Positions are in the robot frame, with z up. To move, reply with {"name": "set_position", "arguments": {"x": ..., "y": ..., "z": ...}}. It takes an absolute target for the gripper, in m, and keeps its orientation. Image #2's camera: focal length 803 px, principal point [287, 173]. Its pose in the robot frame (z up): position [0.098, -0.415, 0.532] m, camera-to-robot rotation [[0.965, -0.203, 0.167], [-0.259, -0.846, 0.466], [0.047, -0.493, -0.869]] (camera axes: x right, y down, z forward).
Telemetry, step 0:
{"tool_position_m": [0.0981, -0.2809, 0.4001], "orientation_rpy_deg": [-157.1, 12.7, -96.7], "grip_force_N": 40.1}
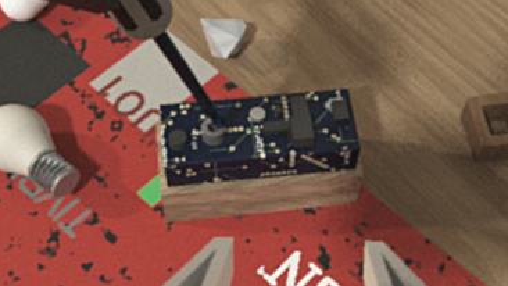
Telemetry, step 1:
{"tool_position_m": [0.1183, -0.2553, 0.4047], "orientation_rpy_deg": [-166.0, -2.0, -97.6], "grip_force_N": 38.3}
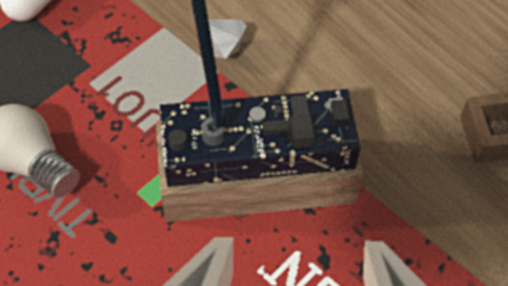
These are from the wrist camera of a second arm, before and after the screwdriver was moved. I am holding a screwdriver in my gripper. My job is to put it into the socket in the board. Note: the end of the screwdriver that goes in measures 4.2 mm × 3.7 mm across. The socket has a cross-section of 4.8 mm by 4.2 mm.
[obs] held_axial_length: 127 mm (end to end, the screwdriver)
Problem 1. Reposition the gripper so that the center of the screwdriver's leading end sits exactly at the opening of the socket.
{"name": "set_position", "arguments": {"x": 0.1159, "y": -0.2550, "z": 0.4034}}
